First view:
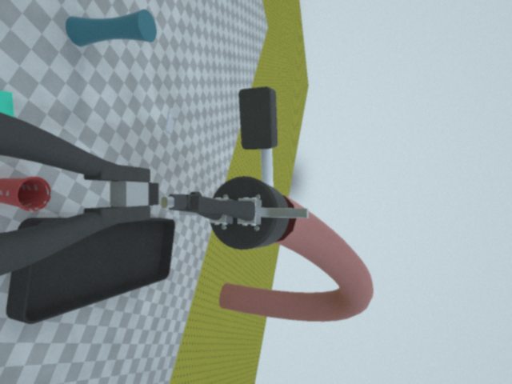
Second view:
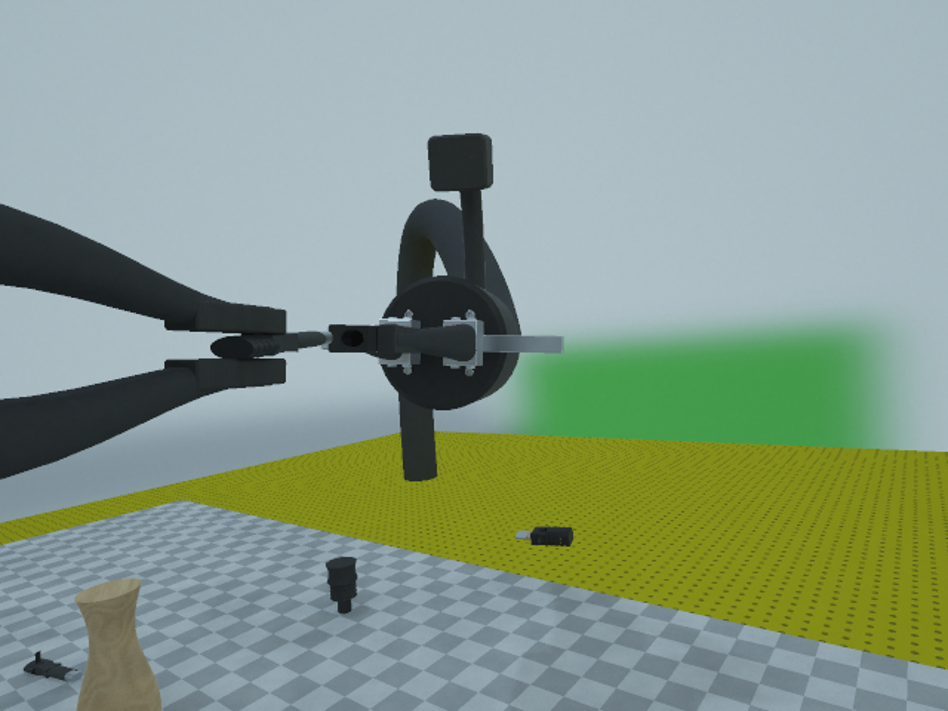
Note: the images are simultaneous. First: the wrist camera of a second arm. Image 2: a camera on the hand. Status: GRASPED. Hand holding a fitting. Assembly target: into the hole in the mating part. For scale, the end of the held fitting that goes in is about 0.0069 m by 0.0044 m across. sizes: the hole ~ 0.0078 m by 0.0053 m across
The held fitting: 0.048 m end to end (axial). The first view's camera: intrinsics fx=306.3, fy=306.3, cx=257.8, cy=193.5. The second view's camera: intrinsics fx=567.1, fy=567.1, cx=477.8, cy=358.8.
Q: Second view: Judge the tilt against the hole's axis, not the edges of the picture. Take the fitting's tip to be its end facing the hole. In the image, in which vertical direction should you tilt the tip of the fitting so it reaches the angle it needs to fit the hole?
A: Down
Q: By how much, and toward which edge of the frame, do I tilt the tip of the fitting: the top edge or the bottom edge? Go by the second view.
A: 5° toward the bottom edge
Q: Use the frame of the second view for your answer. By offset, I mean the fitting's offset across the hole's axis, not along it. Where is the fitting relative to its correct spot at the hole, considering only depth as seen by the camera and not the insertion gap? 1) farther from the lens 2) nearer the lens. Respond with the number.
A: 1
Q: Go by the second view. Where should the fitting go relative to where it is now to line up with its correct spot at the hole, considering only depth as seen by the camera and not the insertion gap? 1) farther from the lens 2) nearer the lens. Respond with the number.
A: 2
